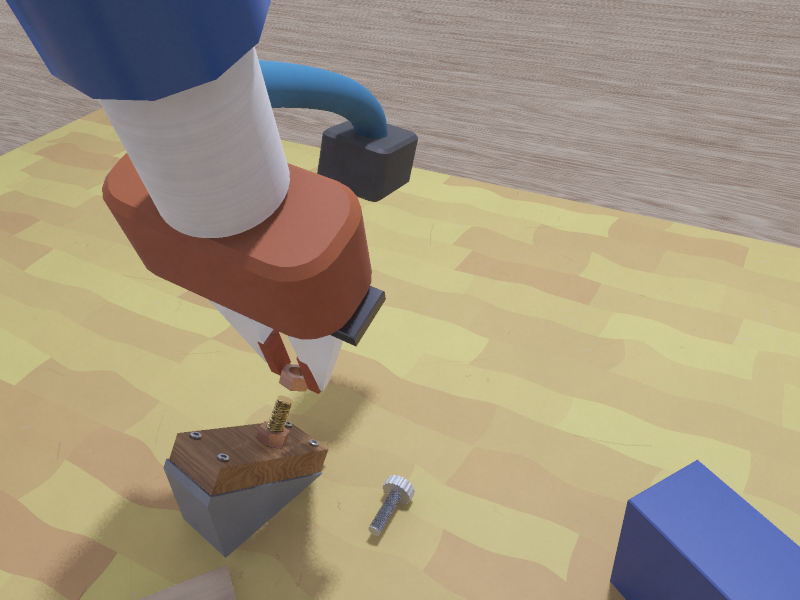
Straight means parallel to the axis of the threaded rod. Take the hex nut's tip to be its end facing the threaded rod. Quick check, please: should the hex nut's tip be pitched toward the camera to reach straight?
Yes
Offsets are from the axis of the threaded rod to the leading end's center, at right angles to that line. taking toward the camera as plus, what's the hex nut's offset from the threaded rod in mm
+4.2 mm
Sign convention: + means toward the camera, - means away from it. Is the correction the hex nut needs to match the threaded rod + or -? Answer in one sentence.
The correction is -.
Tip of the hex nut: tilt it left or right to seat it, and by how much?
Left by 4.1°
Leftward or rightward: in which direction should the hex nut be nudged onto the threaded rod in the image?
Leftward
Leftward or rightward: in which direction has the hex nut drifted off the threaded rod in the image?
Rightward
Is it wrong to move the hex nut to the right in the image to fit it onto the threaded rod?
Yes
